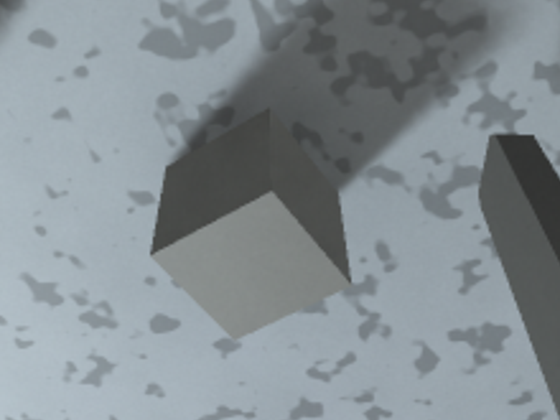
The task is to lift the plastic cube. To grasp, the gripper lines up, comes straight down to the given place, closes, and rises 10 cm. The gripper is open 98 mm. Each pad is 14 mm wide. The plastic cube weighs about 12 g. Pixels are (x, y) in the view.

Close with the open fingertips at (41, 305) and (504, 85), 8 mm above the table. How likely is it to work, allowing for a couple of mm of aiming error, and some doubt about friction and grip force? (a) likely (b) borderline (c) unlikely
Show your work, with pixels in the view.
Way in: clear.
The fingers overlap it by 16 mm from their tips.
Width at the pads: 24 mm
Once gripped, the pads press on it head-on.
Weight: about 12 g
Center of mass: (252, 222), 0 mm horizontally from the middle of where it's gripped
The pads can hold that.
Answer: a
